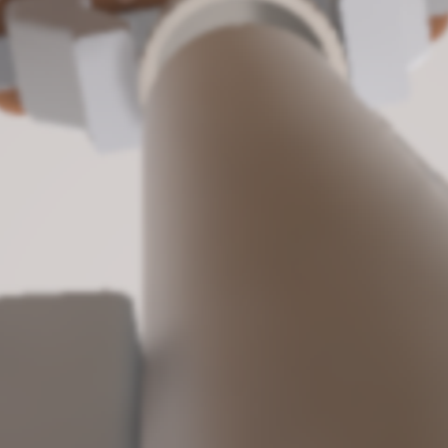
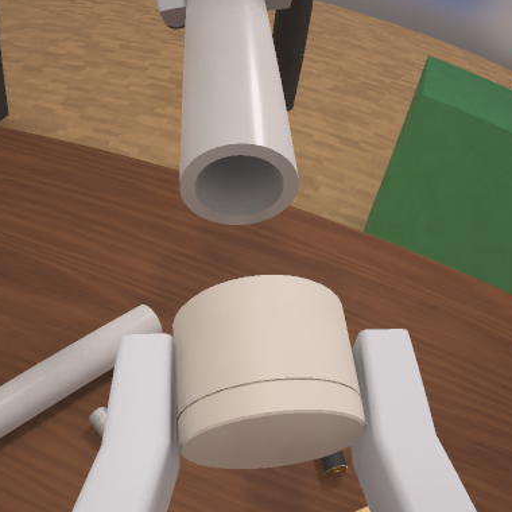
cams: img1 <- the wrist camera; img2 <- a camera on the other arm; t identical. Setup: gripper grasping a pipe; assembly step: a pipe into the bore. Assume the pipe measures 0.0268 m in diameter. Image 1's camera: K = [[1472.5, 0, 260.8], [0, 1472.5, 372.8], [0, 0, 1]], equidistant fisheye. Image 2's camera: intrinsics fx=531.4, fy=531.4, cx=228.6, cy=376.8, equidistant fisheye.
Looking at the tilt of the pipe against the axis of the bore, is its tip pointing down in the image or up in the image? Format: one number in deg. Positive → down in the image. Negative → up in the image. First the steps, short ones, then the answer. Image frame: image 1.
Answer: Tip at (246, 126)
50 mm back along its center line: (282, 221)
If it were straight, that would be at (254, 221)
The difference has a component of 0.4 px up in the image
At about 10.12 px/mm, that's 0.4 / 10.12 = 0.0 mm
Its rear end leans asin(0.0 / 50) = 0° that way
Answer: 0
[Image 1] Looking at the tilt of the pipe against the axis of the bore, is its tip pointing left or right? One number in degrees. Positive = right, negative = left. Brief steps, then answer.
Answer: Tip at (246, 126)
50 mm back along its center line: (282, 221)
If it were straight, that would be at (254, 221)
The difference has a component of 27.3 px right
At about 10.45 px/mm, that's 27.3 / 10.45 = 2.6 mm
Its rear end leans asin(2.6 / 50) = 3° that way, so its tip points left
Answer: -3
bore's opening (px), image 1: (243, 84)
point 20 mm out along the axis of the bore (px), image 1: (245, 106)
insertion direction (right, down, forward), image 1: [-0.02, -0.34, 0.94]
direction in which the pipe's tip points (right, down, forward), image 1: [-0.08, -0.34, 0.94]
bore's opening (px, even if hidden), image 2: (258, 322)
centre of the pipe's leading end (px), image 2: (239, 187)
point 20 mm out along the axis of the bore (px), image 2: (246, 239)
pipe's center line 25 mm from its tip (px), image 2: (234, 118)
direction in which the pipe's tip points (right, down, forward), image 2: [0.04, 0.92, -0.40]
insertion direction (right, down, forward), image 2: [0.09, 0.91, -0.40]
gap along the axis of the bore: 35.4 mm
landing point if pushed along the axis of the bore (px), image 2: (258, 323)
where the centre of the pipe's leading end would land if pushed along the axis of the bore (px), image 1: (243, 83)
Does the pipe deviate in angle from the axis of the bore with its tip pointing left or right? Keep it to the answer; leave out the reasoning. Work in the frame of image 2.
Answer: left
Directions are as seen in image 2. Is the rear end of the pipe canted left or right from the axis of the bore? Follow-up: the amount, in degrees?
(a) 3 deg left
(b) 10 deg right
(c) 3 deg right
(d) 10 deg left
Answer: c
